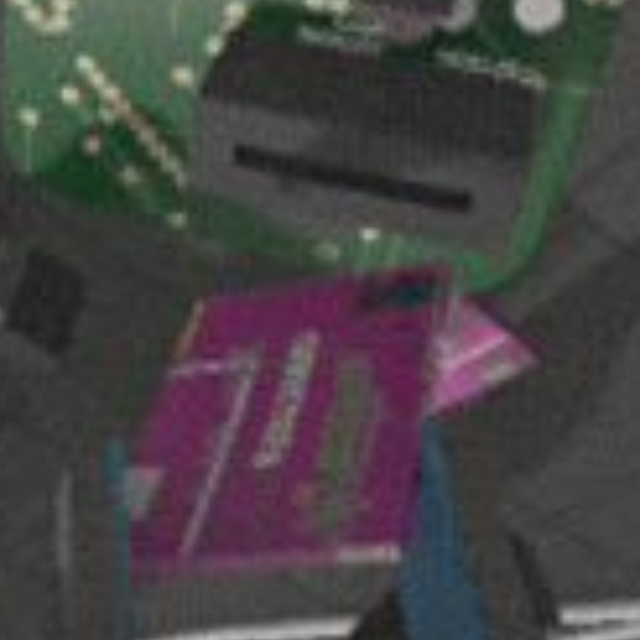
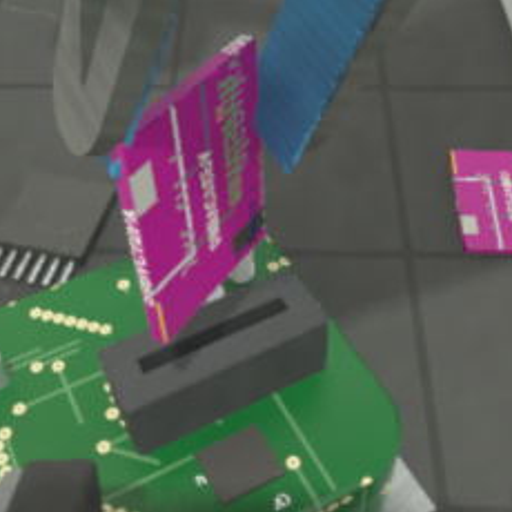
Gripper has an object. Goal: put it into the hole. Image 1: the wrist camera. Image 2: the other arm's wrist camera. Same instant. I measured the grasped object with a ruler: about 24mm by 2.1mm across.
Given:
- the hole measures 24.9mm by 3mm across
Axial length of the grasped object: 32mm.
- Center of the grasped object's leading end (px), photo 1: (323, 288)
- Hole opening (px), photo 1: (352, 180)
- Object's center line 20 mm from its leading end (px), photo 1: (276, 446)
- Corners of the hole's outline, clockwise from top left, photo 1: (235, 142), (476, 193), (469, 215), (231, 164)
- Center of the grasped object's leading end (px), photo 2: (212, 284)
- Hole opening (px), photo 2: (214, 333)
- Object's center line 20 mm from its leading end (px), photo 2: (198, 171)
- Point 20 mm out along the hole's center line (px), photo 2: (202, 246)
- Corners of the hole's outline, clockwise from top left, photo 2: (135, 359), (279, 296), (289, 309), (143, 374)
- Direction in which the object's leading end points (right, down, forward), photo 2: [0.06, 0.70, 0.71]
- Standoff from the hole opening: 14.0 mm
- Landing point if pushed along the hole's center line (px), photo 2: (219, 342)
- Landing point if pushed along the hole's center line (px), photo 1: (349, 195)

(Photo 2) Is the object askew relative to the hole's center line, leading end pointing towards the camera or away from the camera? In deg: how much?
3° towards

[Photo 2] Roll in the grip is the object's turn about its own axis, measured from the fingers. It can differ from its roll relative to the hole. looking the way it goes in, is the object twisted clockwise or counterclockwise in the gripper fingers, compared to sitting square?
counterclockwise

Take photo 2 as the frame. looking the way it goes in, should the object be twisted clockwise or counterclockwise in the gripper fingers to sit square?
clockwise

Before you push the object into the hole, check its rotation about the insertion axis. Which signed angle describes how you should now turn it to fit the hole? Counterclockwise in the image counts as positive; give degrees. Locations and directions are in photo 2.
-29°

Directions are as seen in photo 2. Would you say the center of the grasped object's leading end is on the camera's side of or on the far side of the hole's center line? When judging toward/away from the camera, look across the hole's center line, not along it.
Camera's side

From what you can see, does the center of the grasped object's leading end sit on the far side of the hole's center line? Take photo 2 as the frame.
No
